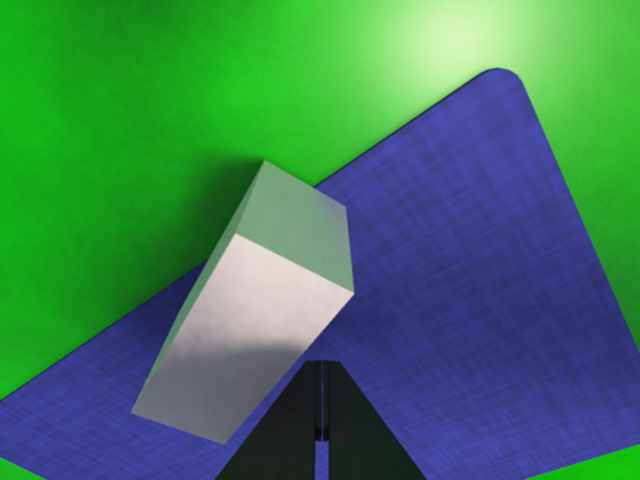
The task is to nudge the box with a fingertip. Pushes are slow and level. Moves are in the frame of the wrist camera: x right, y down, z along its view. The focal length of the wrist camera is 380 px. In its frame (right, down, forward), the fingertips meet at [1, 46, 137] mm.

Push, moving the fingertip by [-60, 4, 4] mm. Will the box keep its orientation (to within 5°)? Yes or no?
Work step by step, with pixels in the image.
The push goes from [322, 366] to [160, 375].
In the image, it goes mostly left.
The center of mass is at [244, 303]. Projected to the push's height, it's at [239, 319].
The push's line passes below the center of mass.
Pushing left, below the center of mass, turns it clockwise.
Answer: No
